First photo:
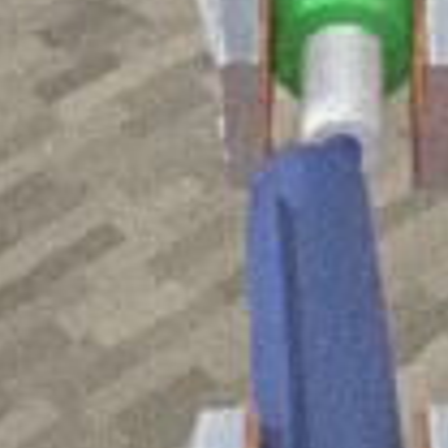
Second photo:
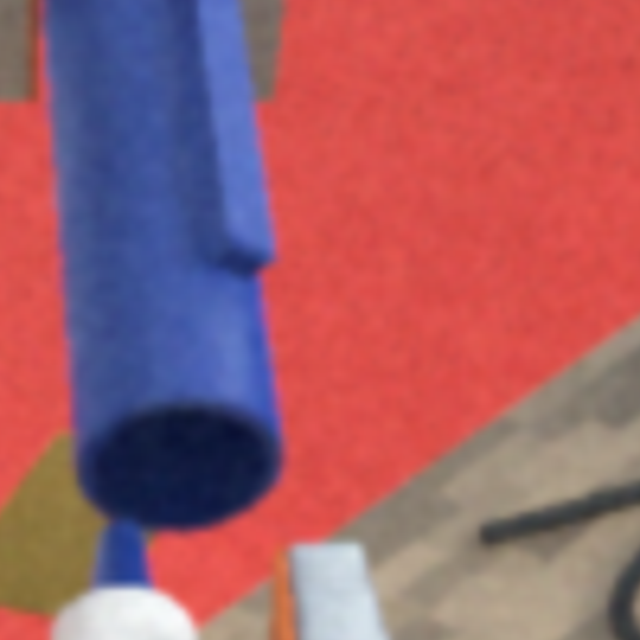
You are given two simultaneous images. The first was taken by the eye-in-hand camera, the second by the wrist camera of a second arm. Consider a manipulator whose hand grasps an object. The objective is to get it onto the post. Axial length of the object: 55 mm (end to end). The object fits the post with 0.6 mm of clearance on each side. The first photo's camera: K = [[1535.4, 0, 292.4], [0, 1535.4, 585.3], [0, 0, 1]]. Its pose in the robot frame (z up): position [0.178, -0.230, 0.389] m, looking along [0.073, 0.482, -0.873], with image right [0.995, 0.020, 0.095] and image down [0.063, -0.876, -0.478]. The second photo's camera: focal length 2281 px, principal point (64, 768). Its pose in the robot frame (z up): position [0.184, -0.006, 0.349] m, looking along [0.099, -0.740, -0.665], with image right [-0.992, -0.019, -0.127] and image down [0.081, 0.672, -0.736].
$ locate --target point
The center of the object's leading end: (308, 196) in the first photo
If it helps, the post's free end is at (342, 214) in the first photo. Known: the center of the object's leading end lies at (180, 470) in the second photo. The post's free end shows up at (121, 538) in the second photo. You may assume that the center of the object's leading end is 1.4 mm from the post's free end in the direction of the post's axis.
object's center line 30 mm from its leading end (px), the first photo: (325, 383)
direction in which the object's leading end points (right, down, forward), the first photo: [-0.04, -0.73, 0.68]
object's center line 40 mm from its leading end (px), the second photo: (133, 33)
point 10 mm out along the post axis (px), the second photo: (121, 440)
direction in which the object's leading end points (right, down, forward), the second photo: [0.05, 0.83, -0.56]
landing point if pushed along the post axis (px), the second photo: (181, 484)
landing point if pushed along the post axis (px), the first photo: (308, 186)
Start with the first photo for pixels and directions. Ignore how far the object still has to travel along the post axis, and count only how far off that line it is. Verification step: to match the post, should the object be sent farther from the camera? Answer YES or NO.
YES
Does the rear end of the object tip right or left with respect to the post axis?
right
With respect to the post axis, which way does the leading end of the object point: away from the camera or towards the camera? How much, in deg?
away, 12.0 degrees
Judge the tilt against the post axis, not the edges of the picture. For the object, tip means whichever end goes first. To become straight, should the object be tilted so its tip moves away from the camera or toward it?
It should be tilted so its tip moves toward the camera.
